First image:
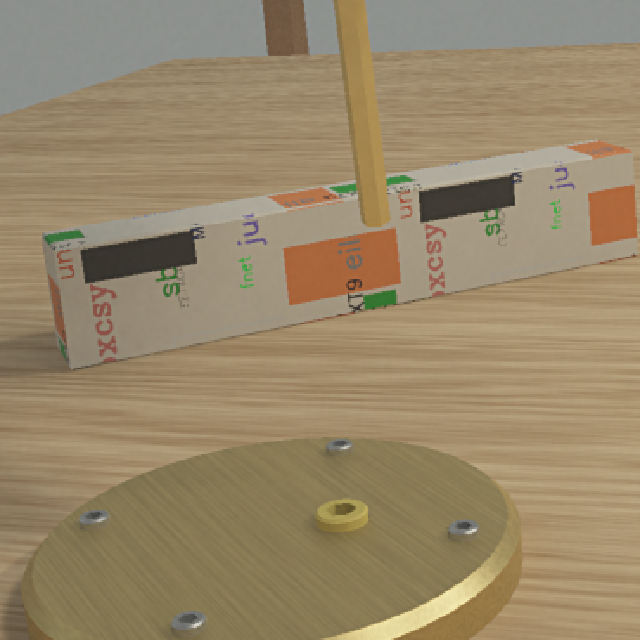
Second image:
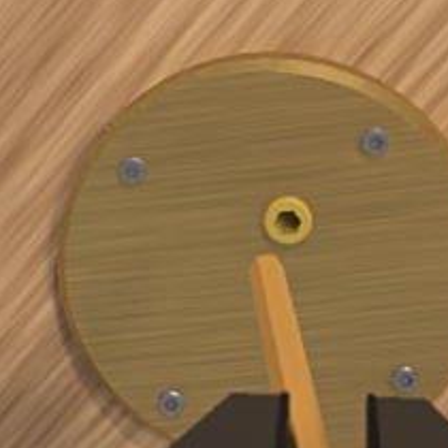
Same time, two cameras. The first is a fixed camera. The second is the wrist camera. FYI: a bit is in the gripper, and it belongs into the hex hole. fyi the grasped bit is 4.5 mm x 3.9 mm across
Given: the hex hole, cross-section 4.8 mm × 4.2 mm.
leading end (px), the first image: (376, 222)
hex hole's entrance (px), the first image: (341, 509)
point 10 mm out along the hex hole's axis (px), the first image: (334, 448)
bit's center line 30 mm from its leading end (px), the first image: (352, 29)
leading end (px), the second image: (265, 268)
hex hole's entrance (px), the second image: (287, 222)
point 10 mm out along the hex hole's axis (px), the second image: (285, 245)
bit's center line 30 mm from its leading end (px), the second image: (296, 404)
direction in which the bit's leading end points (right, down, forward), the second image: [-0.12, -0.27, 0.96]
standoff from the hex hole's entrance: 43.2 mm
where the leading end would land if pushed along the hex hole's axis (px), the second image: (281, 164)
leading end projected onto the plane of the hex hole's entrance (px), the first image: (401, 491)
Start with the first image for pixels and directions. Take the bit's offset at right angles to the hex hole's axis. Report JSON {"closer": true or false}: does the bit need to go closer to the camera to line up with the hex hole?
{"closer": true}
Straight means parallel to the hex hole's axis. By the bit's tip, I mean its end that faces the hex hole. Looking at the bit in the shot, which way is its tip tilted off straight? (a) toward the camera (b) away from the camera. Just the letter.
b
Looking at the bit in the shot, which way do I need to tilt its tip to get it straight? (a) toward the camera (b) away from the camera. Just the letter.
a
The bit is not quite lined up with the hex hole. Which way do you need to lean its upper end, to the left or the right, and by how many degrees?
To the right, 2°
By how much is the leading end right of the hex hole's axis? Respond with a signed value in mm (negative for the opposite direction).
9.5
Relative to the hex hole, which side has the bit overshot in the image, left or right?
Right
